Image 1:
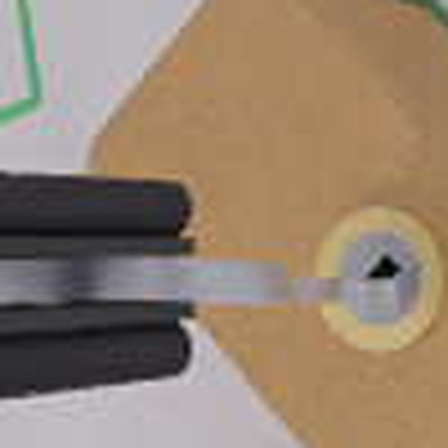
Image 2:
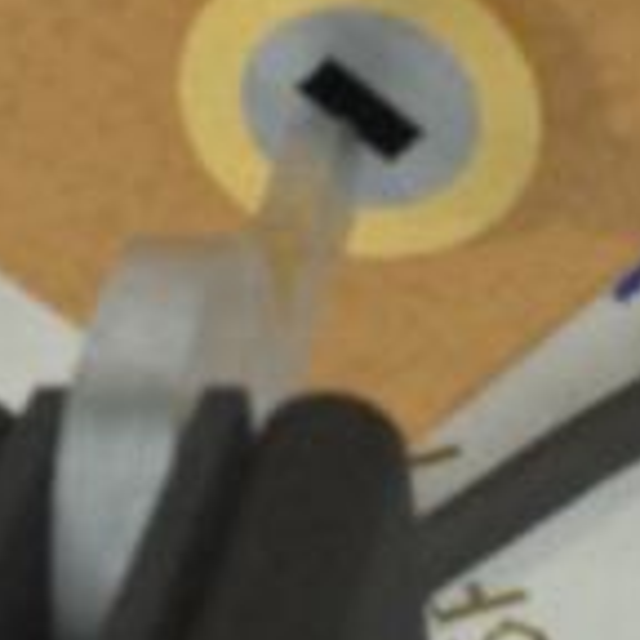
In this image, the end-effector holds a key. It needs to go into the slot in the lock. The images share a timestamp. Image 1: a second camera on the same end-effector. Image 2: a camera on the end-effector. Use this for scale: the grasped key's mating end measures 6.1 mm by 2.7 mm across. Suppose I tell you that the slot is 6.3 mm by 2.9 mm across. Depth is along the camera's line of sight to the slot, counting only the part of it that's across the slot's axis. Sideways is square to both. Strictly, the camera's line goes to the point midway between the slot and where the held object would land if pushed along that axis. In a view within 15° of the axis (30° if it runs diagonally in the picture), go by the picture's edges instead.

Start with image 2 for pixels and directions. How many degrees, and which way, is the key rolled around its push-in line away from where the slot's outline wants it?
44° clockwise.
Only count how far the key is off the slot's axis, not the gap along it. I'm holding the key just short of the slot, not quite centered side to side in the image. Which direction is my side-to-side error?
Leftward.
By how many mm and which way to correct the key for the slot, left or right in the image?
0.8 mm right
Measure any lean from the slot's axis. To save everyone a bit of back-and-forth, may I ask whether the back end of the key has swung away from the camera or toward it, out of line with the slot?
Toward
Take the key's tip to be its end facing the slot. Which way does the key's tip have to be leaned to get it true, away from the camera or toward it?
Toward
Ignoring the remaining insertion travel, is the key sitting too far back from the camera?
Yes.
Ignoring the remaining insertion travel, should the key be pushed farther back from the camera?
No.
